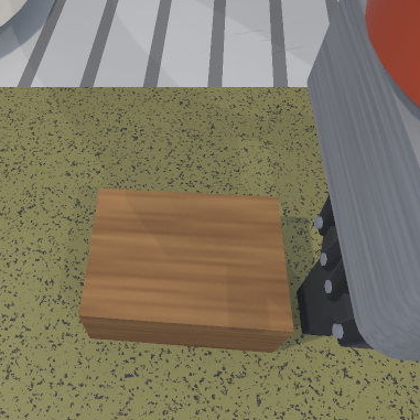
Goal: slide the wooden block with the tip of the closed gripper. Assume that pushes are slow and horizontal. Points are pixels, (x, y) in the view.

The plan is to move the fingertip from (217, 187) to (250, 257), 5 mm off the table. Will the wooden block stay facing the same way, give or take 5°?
No.

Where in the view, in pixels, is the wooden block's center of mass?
(183, 268)

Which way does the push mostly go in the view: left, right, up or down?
down
